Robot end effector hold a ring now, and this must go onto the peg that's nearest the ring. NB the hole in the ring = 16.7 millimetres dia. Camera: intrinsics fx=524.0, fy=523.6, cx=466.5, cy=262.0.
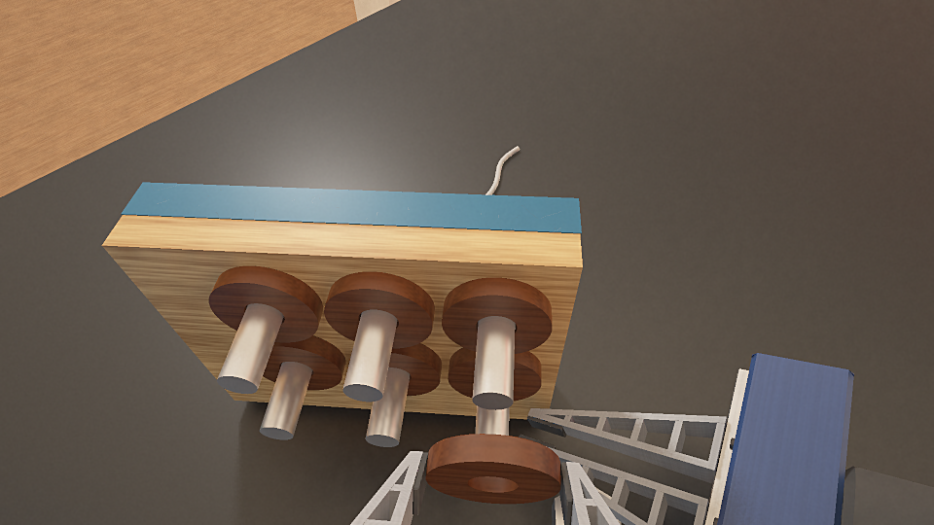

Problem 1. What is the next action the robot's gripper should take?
Shift the ring 1.4 mm to the left. Then push it straight on.
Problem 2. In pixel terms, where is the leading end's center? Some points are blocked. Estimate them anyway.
(493, 458)
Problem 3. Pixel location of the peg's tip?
(492, 401)
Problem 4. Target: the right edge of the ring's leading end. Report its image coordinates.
(559, 463)
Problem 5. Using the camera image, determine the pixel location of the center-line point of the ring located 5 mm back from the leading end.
(493, 473)
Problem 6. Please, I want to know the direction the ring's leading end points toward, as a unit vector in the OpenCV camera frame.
[0.08, -0.77, 0.63]
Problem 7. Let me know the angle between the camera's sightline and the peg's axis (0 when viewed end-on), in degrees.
66 degrees
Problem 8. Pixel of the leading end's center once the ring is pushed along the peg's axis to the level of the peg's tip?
(496, 401)
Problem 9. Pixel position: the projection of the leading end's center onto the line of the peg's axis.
(489, 458)
